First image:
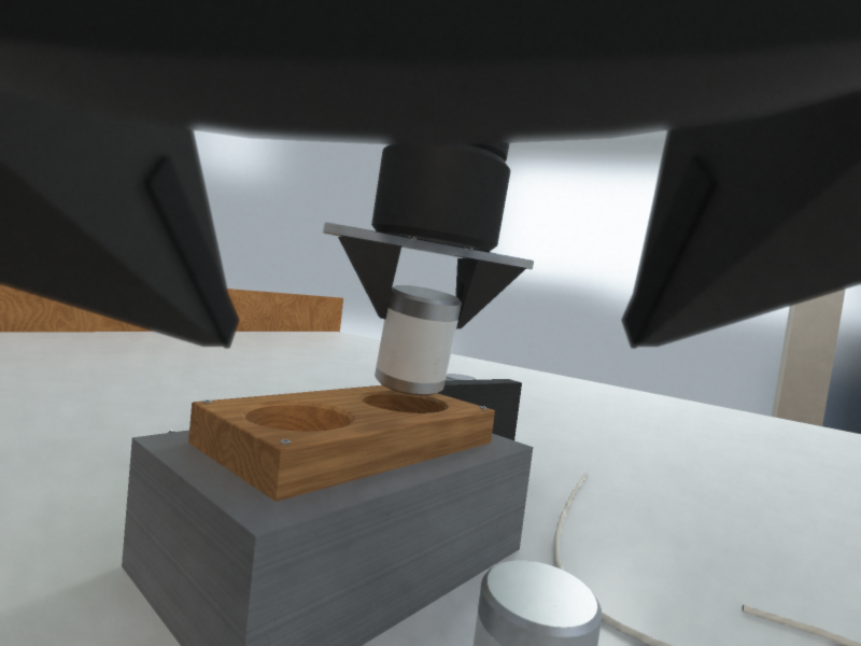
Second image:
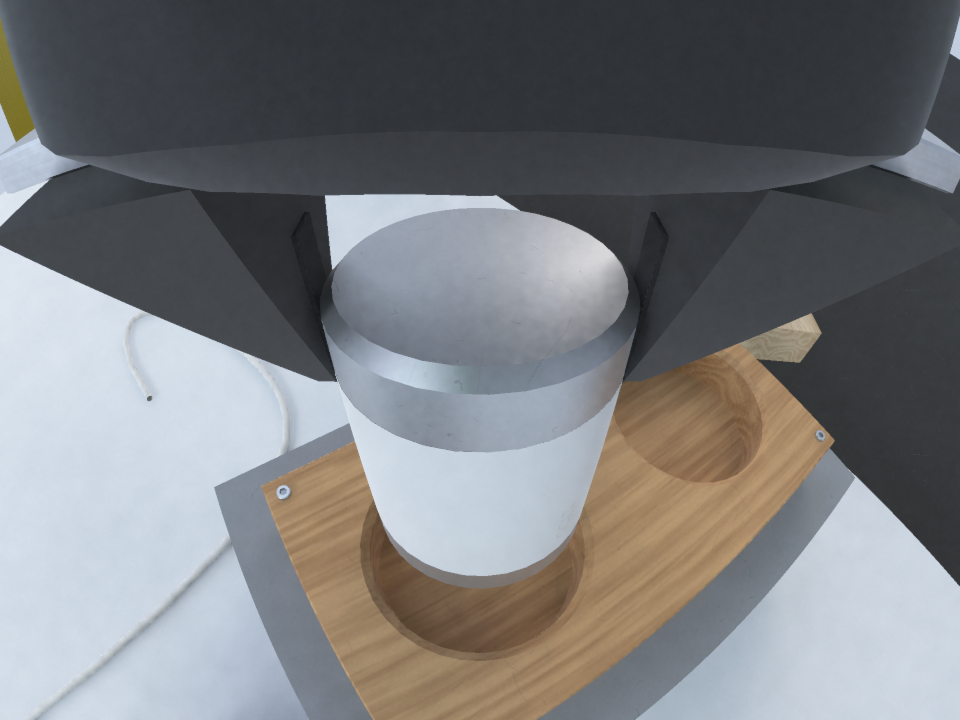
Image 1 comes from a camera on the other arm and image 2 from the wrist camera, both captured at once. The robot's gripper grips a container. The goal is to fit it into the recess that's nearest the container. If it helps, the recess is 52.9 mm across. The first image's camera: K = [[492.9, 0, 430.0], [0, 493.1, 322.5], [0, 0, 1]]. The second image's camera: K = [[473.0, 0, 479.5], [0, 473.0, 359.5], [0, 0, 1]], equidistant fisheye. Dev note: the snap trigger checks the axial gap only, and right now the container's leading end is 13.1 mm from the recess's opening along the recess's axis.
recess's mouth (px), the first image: (404, 401)
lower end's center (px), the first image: (408, 383)
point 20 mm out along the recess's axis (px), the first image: (407, 370)
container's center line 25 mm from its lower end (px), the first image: (416, 345)
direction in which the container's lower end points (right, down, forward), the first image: [-0.19, 0.96, 0.21]
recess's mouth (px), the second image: (478, 543)
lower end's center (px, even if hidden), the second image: (480, 499)
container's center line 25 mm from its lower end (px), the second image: (480, 426)
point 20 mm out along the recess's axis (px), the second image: (480, 516)
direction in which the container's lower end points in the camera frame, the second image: [0.00, 0.75, 0.67]
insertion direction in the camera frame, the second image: [-0.03, 0.62, 0.78]
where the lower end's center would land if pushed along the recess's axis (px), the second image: (478, 518)
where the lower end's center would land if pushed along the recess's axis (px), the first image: (406, 403)
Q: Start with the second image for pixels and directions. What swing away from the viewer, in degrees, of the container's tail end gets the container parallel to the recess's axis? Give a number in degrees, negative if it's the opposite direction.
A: -9
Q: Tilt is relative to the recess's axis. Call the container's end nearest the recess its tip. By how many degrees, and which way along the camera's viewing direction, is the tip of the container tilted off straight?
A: 9° toward the camera
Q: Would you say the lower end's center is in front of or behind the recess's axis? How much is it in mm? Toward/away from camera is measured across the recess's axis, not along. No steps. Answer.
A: 6.4 mm behind
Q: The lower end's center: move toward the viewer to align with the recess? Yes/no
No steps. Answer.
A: yes
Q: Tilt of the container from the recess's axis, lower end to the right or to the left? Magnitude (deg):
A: 3 degrees right
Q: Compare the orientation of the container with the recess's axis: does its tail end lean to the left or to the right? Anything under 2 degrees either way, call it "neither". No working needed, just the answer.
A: left
